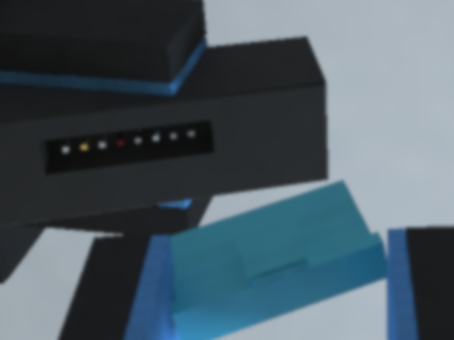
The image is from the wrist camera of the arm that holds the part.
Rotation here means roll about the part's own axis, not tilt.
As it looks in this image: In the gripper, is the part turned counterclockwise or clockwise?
Counterclockwise

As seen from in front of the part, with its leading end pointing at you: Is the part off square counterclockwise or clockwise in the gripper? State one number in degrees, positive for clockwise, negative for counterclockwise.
9.3

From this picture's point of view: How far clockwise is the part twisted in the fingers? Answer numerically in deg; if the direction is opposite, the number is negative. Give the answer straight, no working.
-9.3

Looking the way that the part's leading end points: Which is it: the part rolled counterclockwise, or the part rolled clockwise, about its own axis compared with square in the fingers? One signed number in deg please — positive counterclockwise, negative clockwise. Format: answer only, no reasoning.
9.3
